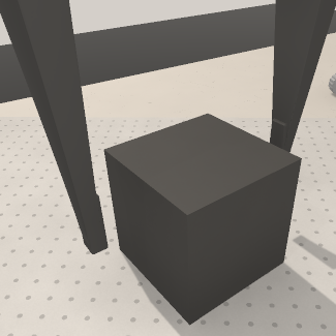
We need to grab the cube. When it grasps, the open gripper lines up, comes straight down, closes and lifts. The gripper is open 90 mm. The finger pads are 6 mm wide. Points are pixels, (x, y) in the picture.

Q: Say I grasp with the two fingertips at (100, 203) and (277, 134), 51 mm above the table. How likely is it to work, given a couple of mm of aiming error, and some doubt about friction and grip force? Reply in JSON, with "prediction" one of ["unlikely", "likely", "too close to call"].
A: {"prediction": "likely"}
